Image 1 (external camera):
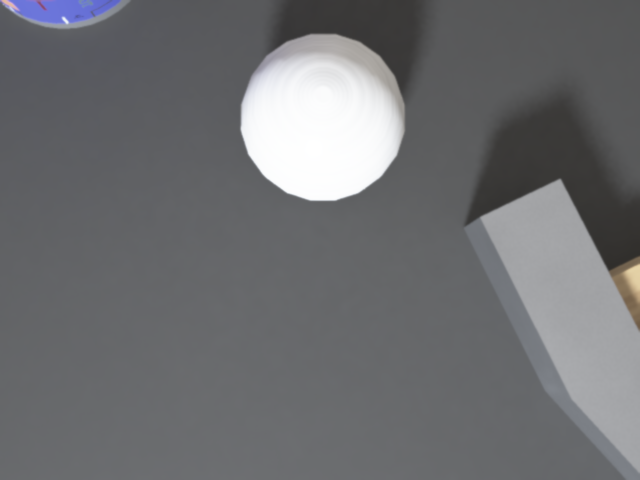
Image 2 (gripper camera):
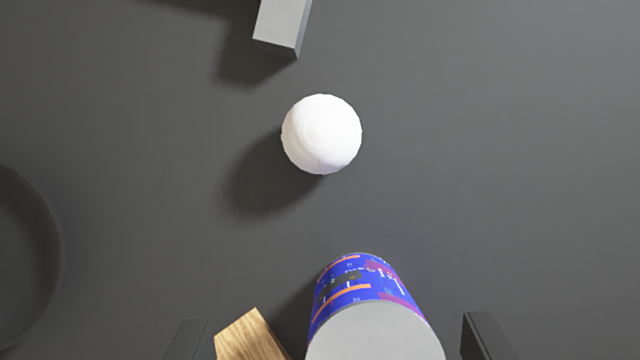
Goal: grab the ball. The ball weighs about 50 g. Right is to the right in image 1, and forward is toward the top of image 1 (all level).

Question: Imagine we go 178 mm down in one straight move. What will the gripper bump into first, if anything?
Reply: The can
